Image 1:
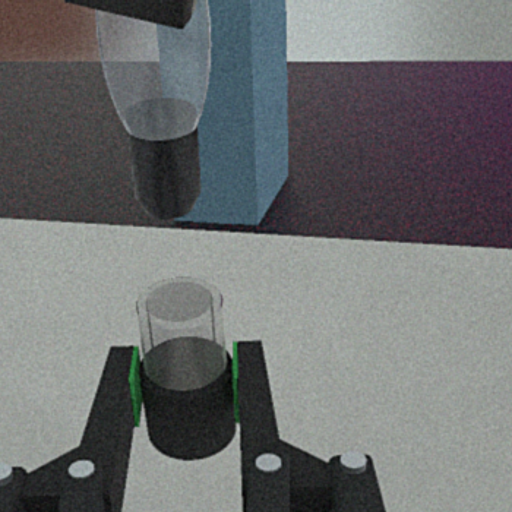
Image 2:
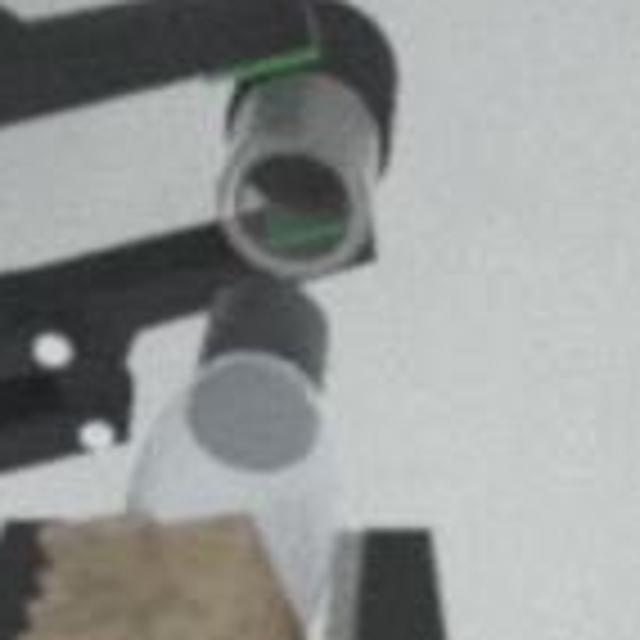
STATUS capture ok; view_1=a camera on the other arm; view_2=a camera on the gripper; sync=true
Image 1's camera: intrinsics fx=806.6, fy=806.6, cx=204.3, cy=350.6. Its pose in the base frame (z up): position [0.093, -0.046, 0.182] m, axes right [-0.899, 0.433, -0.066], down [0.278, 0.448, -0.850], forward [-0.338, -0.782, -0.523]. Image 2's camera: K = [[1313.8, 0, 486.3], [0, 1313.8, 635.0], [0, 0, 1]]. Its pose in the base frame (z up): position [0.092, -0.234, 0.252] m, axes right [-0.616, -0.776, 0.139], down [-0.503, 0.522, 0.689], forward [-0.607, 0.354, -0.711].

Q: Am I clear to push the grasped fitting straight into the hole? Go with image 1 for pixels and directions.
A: Yes. It's lined up and straight, so slide it straight in.
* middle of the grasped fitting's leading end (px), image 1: [169, 207]
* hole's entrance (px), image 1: [179, 301]
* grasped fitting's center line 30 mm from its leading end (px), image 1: [155, 51]
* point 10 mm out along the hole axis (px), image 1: [175, 261]
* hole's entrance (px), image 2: [293, 209]
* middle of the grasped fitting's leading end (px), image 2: [272, 312]
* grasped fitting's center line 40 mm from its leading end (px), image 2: [225, 570]
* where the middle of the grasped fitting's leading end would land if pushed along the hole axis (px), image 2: [293, 208]
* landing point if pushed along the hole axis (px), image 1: [178, 301]
